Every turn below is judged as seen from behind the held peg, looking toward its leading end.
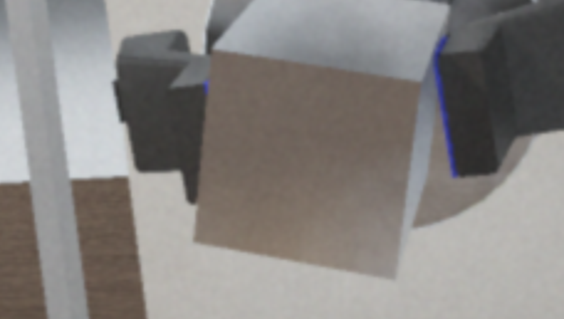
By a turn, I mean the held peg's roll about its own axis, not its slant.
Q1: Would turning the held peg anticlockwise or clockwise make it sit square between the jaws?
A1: Clockwise
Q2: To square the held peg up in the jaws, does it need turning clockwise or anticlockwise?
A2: Clockwise
